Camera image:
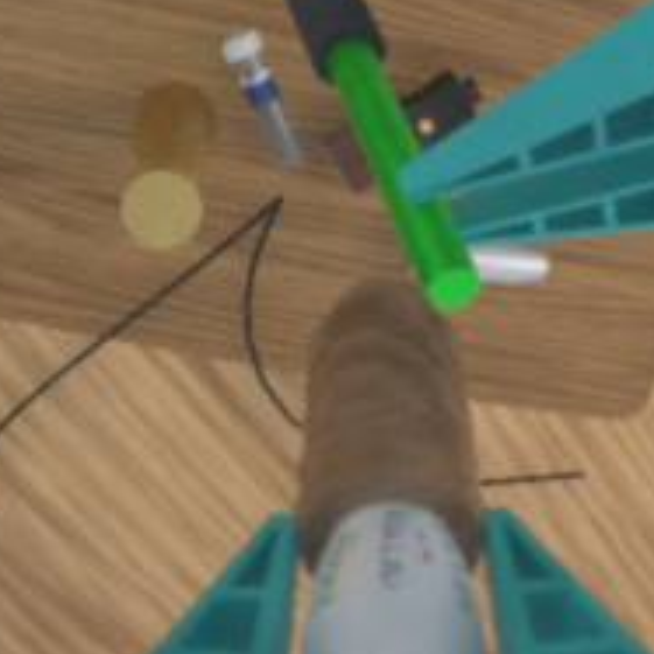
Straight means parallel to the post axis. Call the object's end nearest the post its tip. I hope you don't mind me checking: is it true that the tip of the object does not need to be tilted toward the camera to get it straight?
No
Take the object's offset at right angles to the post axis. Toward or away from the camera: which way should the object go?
Away from the camera
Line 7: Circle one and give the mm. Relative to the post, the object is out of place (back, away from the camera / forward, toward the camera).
Forward, toward the camera, 4.6 mm
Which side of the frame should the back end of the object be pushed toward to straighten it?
Right
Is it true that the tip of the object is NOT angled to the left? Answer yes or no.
yes
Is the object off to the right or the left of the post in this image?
The left
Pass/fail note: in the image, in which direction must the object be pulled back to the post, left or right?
Right
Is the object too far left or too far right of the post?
left
